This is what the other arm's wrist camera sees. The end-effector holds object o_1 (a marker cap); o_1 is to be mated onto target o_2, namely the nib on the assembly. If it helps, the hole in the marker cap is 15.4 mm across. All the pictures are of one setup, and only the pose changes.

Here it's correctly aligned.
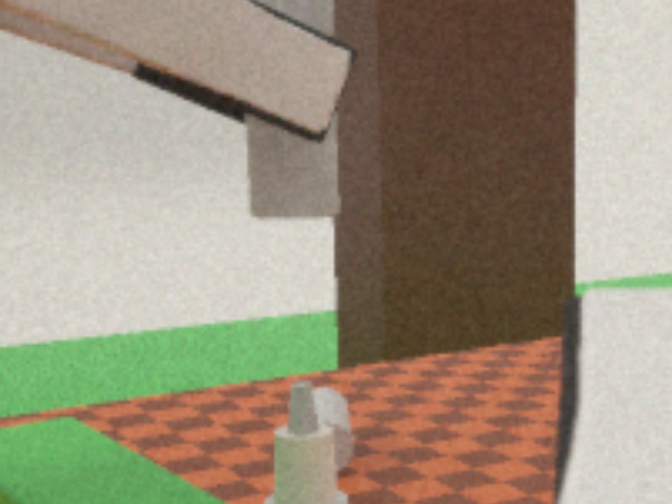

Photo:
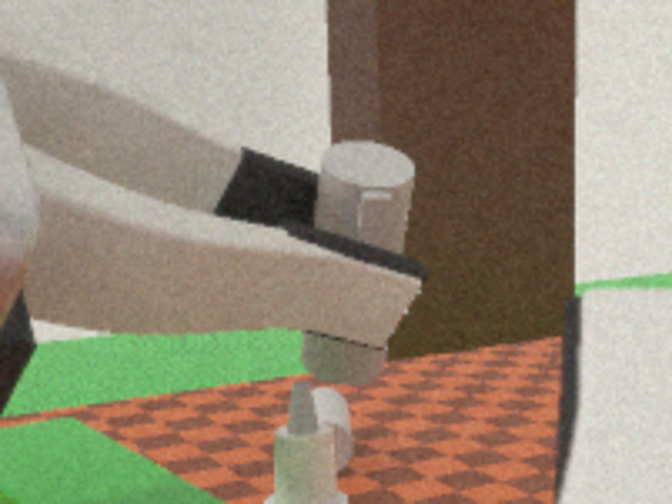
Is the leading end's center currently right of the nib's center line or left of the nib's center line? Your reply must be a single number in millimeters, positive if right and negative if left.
9.3
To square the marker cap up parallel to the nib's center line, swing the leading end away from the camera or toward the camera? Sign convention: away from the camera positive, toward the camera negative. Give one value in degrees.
-26

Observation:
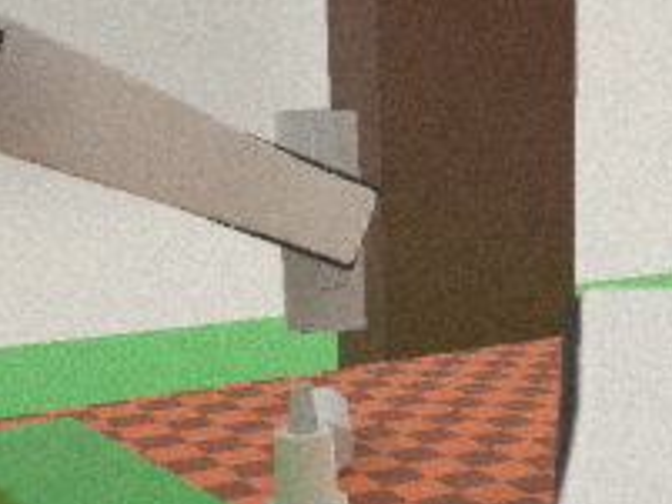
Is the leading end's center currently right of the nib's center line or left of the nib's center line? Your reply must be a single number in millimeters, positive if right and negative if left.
5.9
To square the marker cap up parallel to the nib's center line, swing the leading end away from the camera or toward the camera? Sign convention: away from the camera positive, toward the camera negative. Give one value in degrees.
7

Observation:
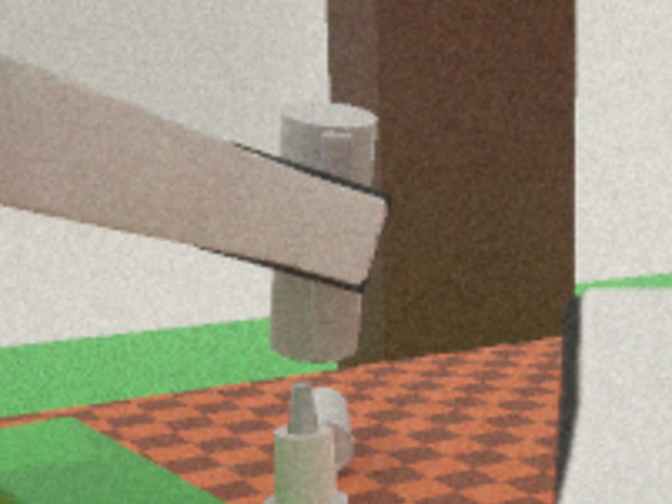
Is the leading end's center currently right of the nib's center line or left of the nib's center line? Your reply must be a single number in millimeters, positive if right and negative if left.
2.8
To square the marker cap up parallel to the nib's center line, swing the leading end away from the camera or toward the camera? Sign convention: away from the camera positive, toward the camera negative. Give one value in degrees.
-14

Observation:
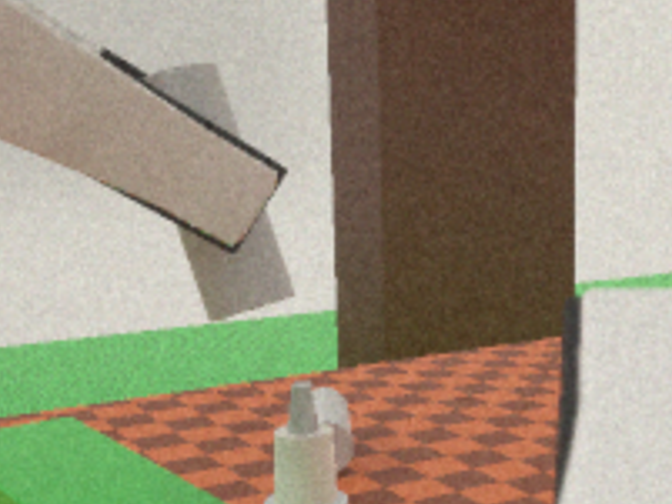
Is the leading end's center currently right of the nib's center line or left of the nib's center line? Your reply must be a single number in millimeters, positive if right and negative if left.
-9.5
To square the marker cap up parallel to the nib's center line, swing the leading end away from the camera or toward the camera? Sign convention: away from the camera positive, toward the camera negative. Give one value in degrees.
10

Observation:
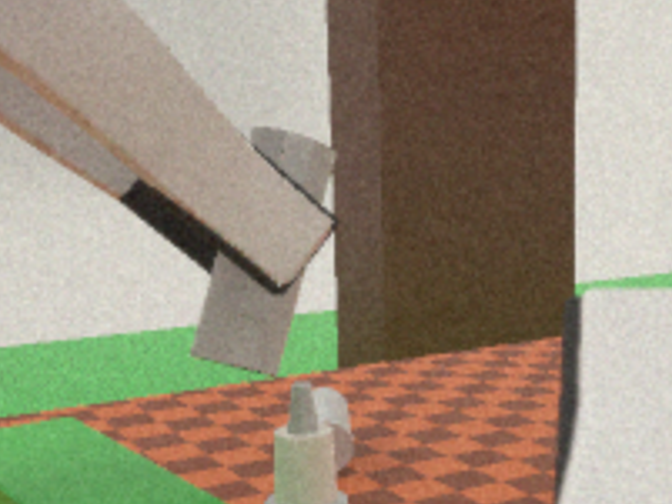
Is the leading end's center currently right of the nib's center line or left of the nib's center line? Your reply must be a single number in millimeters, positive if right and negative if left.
-14.3
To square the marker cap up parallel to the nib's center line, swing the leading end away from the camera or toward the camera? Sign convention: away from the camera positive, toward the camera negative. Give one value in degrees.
14

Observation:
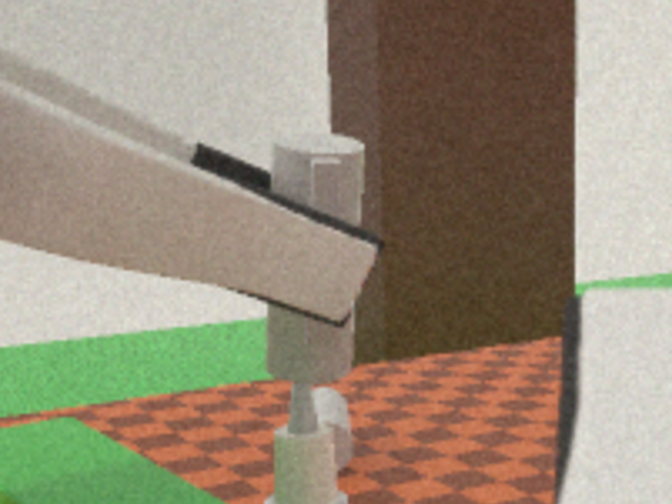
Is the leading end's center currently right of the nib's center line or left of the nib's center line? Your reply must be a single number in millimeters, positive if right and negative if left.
1.7
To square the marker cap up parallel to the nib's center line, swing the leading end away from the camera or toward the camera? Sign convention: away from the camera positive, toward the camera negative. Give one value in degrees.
-11

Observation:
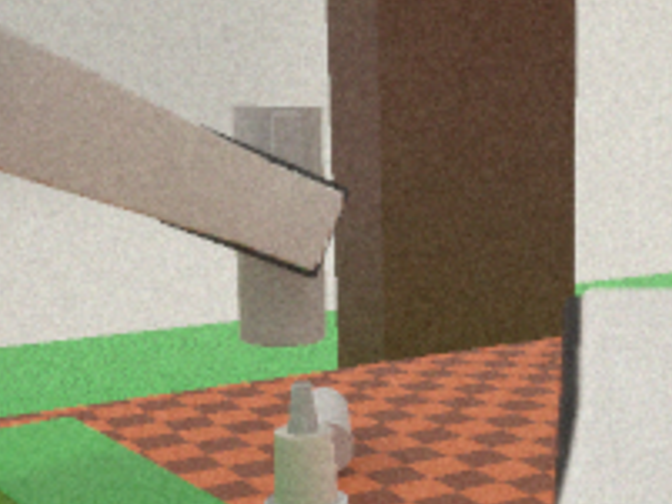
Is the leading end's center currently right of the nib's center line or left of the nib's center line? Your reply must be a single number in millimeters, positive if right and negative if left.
-3.6
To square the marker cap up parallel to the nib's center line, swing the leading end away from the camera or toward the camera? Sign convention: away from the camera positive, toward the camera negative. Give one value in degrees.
-1
